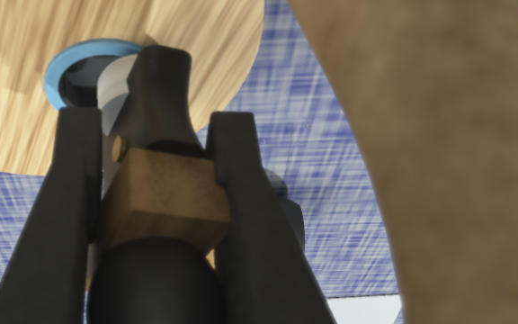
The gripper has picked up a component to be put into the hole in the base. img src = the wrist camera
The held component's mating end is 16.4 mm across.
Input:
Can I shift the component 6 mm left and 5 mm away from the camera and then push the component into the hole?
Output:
Not yet. Swing the component's rear end 3° left, pivoting on its tip. Then make that move, and guide it straight in.
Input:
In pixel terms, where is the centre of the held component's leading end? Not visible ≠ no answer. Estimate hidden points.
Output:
(138, 82)
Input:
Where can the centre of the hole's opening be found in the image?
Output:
(106, 90)
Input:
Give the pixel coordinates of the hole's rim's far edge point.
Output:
(107, 119)
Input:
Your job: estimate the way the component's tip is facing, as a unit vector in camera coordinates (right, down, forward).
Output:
[-0.03, -0.84, 0.54]
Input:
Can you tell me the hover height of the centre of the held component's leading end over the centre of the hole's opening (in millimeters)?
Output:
2
